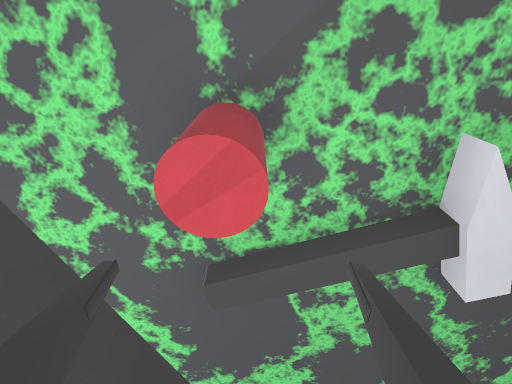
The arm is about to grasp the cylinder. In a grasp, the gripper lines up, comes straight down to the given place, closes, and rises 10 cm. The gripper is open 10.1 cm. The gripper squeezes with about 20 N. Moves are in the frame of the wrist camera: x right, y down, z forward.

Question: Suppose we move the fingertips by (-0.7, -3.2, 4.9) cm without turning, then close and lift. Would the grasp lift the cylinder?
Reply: No.
